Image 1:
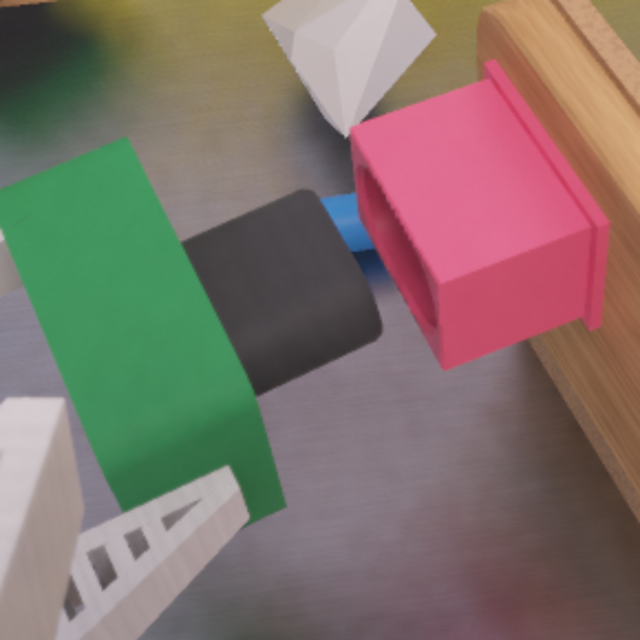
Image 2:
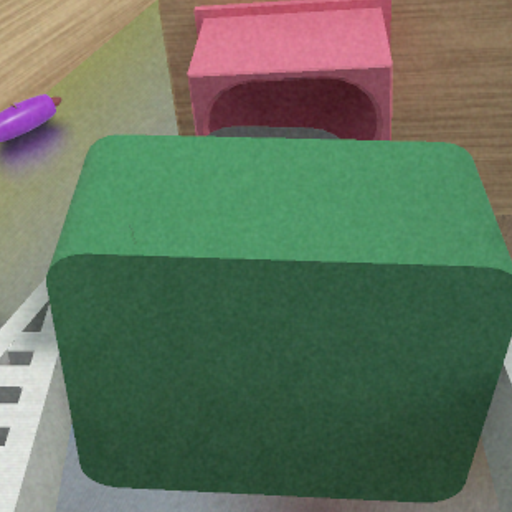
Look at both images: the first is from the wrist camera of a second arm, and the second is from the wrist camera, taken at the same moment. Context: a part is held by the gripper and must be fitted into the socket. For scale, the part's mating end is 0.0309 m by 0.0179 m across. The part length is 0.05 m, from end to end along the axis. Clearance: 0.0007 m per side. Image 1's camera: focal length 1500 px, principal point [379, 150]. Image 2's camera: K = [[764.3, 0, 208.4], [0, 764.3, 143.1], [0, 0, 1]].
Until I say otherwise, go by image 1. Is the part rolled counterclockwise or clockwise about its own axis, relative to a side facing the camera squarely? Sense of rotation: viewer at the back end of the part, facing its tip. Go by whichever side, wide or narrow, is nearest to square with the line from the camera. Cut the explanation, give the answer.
Counterclockwise
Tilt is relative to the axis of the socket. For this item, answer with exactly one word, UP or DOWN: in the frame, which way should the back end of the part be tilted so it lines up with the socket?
UP
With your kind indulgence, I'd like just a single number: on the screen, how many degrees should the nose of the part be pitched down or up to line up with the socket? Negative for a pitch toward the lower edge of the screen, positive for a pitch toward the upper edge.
-4°
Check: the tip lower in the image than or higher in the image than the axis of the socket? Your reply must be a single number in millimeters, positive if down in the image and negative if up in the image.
-1.0
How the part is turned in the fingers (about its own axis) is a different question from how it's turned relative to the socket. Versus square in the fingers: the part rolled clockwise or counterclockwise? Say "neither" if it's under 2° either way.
neither
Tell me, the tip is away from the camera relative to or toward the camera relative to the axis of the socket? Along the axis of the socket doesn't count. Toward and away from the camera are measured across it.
Away
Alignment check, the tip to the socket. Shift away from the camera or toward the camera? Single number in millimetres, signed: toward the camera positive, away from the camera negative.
4.7
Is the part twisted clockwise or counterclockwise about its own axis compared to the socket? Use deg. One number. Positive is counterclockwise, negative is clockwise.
-6
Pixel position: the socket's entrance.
[395, 248]
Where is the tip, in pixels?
[344, 260]
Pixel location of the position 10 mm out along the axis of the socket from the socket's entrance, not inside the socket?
[340, 268]
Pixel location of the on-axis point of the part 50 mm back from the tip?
[73, 384]
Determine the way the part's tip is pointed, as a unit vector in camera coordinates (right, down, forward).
[0.89, -0.39, 0.22]
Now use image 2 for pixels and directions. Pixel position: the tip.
[271, 165]
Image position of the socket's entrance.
[291, 127]
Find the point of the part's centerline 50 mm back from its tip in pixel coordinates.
[274, 391]
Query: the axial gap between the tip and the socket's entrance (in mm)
8.0 mm
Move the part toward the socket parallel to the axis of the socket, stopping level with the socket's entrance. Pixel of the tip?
[273, 142]
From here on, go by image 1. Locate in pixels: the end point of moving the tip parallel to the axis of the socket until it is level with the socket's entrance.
[387, 244]
